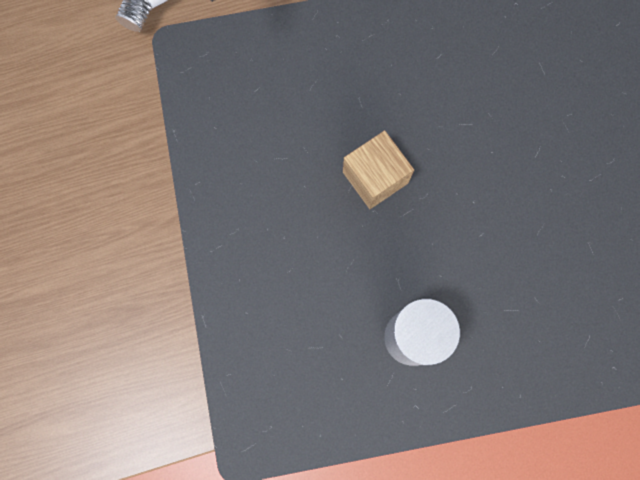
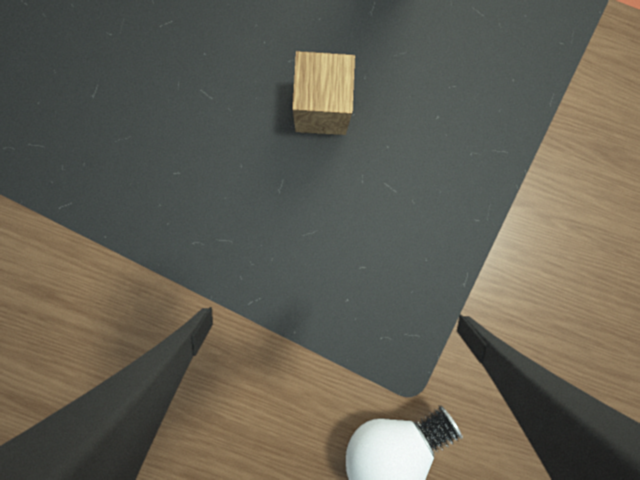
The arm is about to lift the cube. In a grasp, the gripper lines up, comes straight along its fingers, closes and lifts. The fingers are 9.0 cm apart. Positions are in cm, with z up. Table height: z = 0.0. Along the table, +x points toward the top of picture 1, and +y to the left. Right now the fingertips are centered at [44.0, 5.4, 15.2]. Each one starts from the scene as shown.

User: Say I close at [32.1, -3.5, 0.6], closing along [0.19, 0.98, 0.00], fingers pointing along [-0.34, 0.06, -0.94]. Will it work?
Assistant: Yes.

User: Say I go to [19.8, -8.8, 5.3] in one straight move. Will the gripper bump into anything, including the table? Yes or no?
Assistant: Yes

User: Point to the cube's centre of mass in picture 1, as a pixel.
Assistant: [377, 171]

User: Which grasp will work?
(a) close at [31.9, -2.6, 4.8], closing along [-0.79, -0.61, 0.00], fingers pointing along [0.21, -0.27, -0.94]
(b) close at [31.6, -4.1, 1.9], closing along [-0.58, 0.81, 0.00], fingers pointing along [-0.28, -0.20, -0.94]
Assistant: (b)

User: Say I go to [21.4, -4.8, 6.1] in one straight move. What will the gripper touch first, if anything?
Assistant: Nothing

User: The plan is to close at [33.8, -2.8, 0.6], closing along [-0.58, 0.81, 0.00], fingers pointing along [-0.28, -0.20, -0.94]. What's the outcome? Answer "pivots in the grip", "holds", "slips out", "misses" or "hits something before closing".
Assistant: holds

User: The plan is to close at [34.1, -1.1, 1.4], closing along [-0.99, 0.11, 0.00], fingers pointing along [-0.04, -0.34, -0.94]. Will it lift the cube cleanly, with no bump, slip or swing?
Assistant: No.

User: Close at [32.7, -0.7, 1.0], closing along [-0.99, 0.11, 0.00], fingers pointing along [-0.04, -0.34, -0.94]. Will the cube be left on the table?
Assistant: Yes.

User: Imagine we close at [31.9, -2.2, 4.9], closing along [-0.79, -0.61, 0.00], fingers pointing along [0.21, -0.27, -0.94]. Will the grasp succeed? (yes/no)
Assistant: no

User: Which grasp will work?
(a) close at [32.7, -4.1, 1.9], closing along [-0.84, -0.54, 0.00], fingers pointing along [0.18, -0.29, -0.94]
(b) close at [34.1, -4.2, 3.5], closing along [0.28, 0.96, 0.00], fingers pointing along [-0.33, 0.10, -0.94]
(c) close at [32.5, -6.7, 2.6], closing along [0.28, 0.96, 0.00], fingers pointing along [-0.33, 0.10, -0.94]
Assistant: (a)

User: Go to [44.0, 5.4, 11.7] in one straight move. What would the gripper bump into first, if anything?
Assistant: Nothing

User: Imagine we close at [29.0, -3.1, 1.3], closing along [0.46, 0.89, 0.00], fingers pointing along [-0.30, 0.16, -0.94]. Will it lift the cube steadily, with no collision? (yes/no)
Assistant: no

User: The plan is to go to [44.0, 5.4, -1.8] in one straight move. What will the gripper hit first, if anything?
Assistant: The table
